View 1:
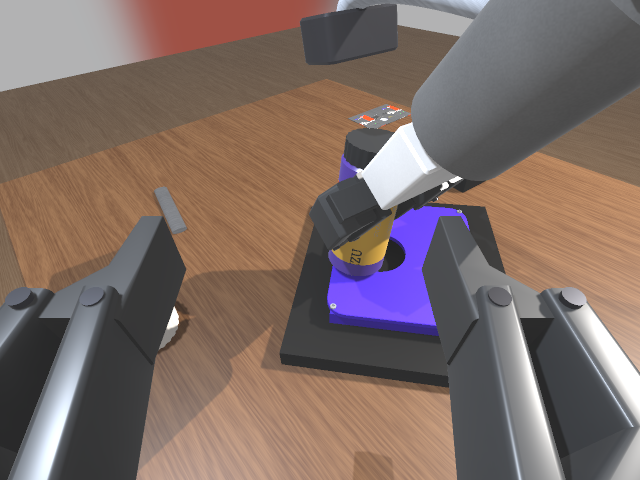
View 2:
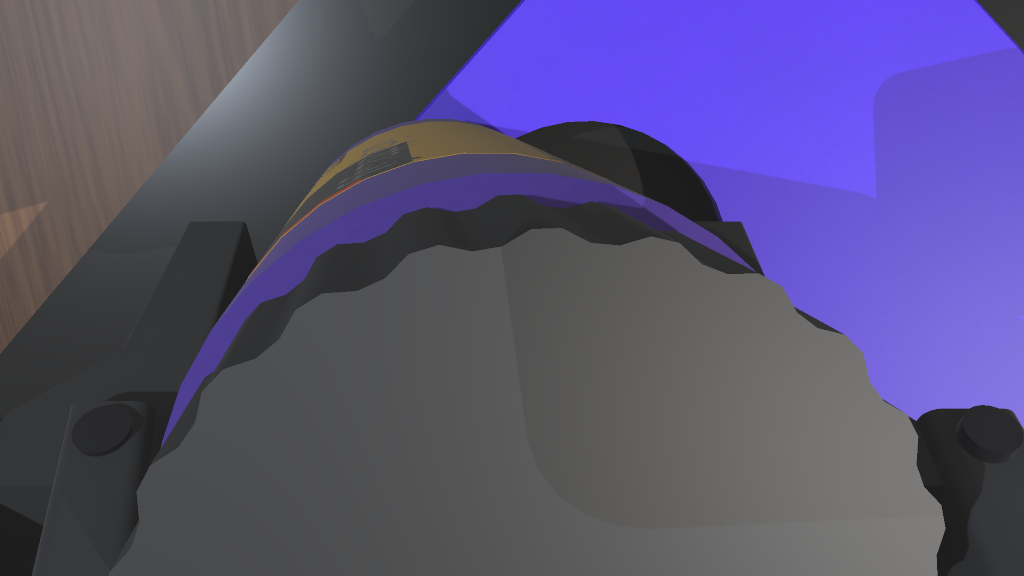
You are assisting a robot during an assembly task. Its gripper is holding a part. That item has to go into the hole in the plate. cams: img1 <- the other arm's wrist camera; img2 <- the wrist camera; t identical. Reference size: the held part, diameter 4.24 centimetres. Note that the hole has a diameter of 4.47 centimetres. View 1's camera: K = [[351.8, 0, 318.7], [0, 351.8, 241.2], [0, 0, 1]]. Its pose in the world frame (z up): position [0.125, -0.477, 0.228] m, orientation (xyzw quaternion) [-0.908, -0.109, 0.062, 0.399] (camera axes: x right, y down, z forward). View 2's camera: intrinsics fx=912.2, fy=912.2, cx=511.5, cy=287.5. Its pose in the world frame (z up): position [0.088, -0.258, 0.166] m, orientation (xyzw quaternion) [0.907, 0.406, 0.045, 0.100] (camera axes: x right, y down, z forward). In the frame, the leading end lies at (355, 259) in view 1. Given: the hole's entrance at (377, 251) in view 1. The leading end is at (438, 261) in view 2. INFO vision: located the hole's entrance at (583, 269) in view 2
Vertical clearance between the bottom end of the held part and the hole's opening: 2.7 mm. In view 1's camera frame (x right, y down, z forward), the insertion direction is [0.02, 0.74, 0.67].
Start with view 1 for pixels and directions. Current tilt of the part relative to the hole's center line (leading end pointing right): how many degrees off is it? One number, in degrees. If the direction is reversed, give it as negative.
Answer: -6
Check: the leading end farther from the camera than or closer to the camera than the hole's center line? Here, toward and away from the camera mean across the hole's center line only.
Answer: Closer
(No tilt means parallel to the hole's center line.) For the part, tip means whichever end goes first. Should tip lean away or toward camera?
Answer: away
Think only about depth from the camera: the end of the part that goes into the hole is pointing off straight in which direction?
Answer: Toward the camera
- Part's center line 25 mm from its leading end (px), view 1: (360, 233)
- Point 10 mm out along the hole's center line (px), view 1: (378, 242)
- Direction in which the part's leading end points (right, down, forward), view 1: [-0.09, 0.78, 0.62]
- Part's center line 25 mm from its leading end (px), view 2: (449, 300)
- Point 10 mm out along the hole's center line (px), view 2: (588, 283)
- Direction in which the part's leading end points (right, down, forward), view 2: [-0.13, -0.22, 0.97]
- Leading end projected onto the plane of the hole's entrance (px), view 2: (440, 258)
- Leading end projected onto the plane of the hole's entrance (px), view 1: (355, 261)
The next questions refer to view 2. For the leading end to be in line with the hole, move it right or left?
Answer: Right
